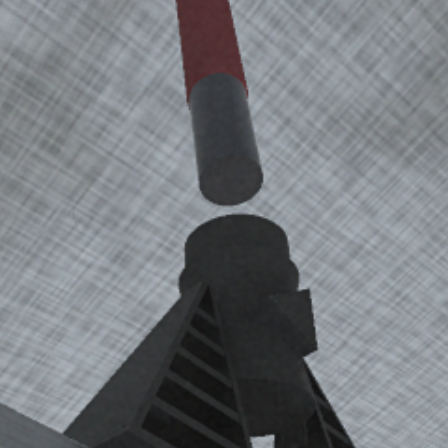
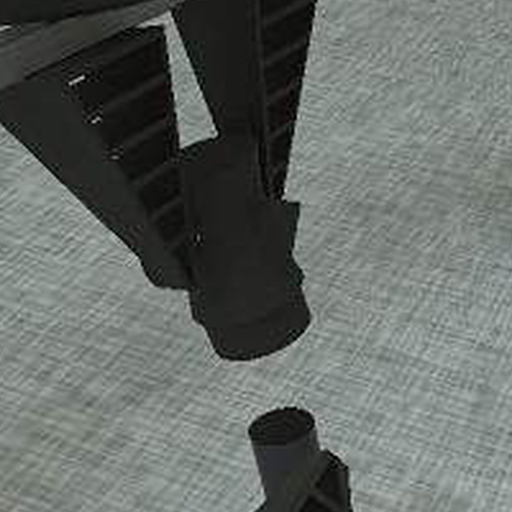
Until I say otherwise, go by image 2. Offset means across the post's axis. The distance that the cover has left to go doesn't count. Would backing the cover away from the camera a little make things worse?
Yes
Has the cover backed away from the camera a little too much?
Yes
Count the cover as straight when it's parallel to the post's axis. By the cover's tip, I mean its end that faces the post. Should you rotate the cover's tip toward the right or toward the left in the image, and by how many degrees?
Toward the left, 8°
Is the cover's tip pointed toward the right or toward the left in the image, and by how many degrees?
Toward the right, 8°
